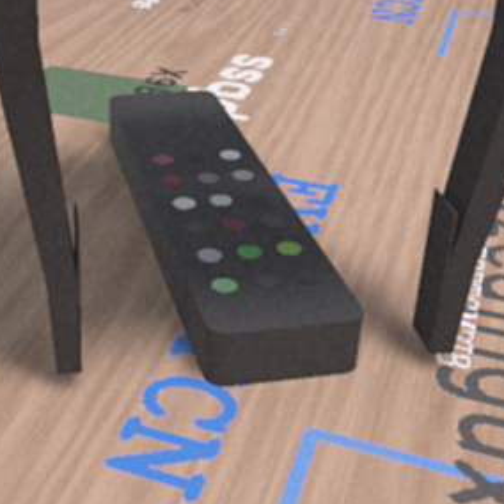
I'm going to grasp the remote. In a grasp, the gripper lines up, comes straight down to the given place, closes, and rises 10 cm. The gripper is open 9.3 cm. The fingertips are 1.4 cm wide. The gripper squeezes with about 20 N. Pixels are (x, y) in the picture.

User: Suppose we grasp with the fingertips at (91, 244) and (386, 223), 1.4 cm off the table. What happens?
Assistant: It's held firmly, and lifts cleanly.
